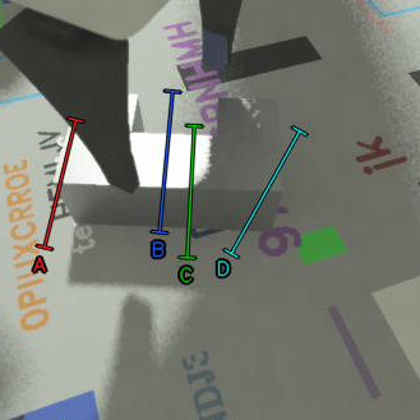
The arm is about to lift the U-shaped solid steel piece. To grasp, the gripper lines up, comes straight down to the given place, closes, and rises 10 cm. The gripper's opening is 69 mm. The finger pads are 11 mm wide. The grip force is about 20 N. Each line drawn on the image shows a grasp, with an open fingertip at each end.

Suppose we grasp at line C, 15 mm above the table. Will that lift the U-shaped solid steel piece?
Yes.
